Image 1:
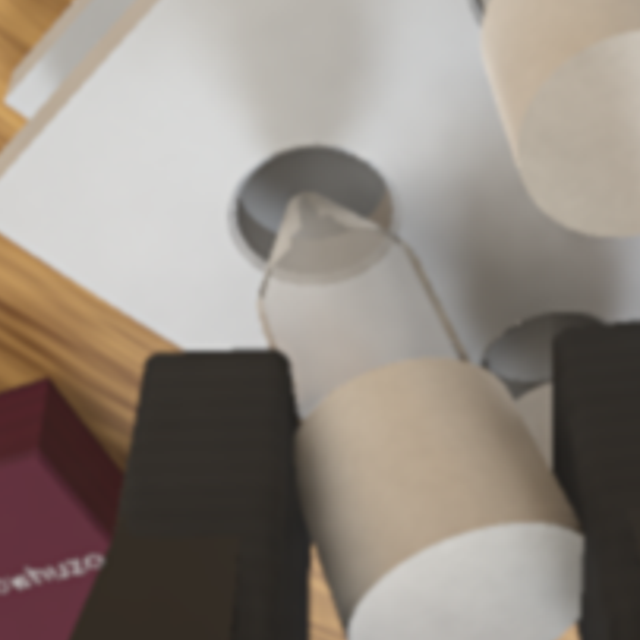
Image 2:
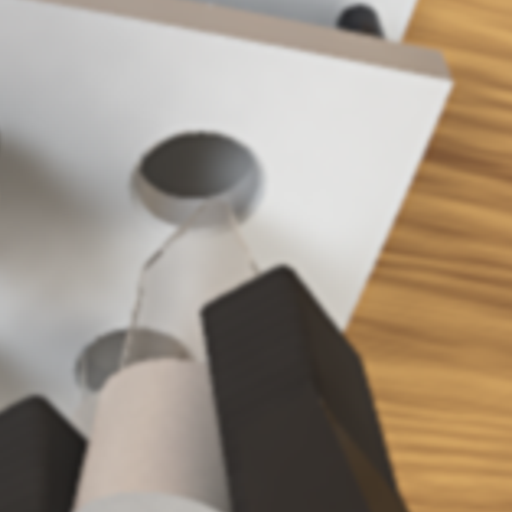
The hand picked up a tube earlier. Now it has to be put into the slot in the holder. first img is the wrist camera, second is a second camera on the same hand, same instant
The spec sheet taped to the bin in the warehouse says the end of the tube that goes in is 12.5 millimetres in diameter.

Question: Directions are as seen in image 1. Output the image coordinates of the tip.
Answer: [306, 208]
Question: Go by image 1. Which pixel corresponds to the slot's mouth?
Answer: [315, 217]
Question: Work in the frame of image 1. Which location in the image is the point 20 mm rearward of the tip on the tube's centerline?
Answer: [373, 373]
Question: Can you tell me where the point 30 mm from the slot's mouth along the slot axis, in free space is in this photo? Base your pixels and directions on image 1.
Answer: [340, 485]
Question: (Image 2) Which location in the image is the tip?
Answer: [215, 209]
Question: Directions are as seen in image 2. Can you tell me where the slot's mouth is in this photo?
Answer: [198, 185]
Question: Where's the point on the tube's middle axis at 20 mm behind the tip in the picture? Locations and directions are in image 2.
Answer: [191, 355]
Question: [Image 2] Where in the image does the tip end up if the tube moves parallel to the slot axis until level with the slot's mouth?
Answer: [214, 198]
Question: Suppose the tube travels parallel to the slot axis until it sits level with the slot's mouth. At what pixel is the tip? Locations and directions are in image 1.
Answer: [305, 194]
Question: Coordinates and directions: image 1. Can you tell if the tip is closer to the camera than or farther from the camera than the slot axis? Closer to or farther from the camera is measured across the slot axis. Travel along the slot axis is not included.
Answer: closer
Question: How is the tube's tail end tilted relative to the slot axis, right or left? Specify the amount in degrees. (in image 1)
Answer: 11° right
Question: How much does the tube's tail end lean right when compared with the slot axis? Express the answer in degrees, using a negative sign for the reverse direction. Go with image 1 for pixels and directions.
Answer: 11
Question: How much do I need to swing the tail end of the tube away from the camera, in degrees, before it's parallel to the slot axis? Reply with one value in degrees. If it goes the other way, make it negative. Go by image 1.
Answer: -1
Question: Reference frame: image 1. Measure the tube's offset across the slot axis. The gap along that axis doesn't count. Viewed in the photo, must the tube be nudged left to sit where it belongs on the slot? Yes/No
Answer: No
